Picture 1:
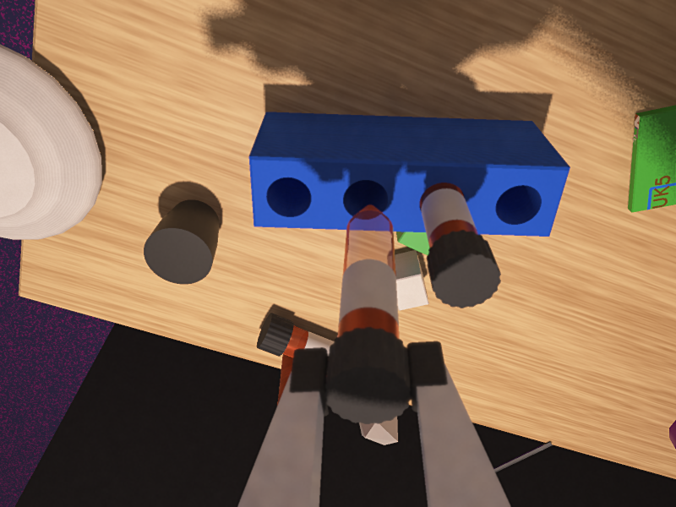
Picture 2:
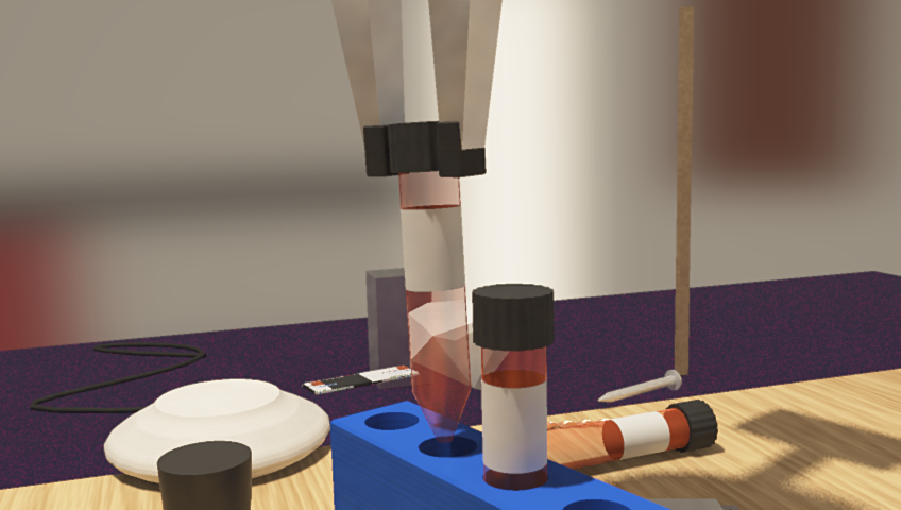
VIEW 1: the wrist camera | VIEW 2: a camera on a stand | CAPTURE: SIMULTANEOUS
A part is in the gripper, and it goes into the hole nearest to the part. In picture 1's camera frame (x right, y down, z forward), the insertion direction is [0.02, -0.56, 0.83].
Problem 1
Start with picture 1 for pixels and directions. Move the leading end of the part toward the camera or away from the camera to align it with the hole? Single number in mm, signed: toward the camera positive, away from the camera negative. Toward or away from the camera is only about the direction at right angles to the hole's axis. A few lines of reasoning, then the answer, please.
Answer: Picture 1: tip at (370, 209), hole at (365, 200)
Picture 2: tip at (444, 440), hole at (448, 446)
Let g be the gap along the axis, d the offset away from picture 1's camera, and s the offset to the right in picture 1
s ≈ 1.7 mm
In picture 1 it looks 4.1 mm out along the axis: 0.48 g + 0.88 d - 0.01 s = 4.1
In picture 2 it looks 1.9 mm out along the axis: 0.93 g - 0.24 d - 0.26 s = 1.9
Solving: g = 3.3 mm, d = 2.9 mm
So: 2.9
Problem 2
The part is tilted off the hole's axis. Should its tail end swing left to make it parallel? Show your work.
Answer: Tip at (370, 209)
50 mm back along its center line: (369, 280)
If it were straight, that would be at (375, 280)
The difference has a component of 6.0 px left
At about 2.86 px/mm, that's 6.0 / 2.86 = 2.1 mm
Its tail end leans asin(2.1 / 50) = 2° that way, so its tip points right
So: No
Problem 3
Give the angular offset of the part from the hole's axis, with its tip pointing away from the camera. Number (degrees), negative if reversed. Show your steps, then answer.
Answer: Tip at (370, 209)
50 mm back along its center line: (369, 280)
If it were straight, that would be at (375, 280)
The difference has a component of 0.6 px away from the camera
At about 2.28 px/mm, that's 0.6 / 2.28 = 0.3 mm
Its tail end leans asin(0.3 / 50) = 0° that way
So: 0
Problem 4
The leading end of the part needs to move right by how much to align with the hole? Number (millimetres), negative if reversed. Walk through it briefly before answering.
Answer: Tip at (370, 209), hole at (365, 200)
Gap along the axis ≈ 3.2 mm
Pushed straight in, it lands at (369, 206)
Its miss has a component of 4.0 px right
Scale that way ≈ 2.32 px/mm
Offset = 4.0 / 2.32 = 1.7 mm
So: -1.7
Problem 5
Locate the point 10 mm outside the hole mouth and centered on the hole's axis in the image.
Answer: (366, 211)
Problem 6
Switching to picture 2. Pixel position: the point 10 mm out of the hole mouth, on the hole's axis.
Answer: (447, 416)
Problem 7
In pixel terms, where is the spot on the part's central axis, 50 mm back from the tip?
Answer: (435, 287)
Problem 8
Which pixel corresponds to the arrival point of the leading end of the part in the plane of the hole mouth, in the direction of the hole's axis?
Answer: (445, 450)
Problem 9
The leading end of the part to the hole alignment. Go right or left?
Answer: Right
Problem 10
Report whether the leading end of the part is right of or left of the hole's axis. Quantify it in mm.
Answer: Left, 1.0 mm
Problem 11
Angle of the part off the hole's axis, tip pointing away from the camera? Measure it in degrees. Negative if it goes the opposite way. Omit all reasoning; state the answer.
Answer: -2
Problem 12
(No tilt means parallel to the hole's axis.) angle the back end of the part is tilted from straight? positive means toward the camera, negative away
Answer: -2°
